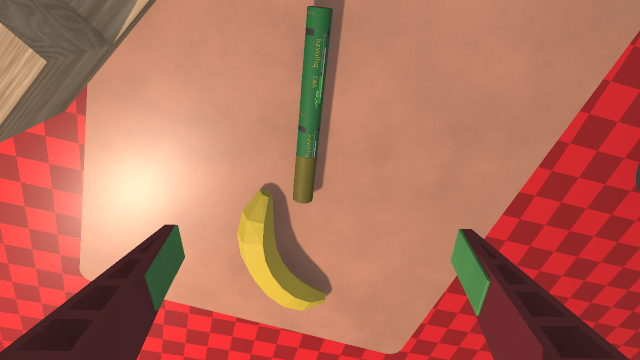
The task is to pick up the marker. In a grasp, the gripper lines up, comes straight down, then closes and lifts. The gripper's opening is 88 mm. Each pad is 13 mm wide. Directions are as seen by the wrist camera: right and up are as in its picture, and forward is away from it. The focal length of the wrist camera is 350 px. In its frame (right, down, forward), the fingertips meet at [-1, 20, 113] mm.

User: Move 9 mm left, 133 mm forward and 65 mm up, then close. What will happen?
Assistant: It slips out of the fingers as they lift.
